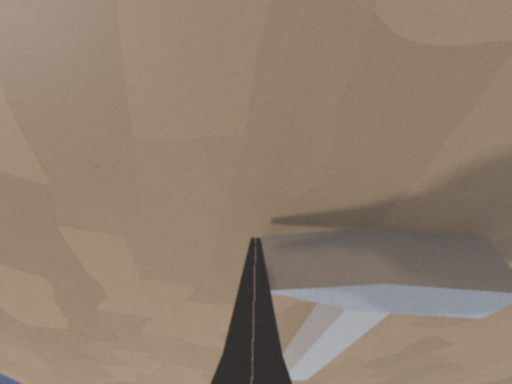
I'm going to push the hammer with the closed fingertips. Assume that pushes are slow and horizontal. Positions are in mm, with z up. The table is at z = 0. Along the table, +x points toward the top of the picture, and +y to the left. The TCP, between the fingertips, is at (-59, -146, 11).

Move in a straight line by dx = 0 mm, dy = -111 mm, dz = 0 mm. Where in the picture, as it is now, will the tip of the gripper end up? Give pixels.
(503, 244)

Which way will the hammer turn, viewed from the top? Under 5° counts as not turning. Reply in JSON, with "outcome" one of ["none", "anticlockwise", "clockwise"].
{"outcome": "none"}
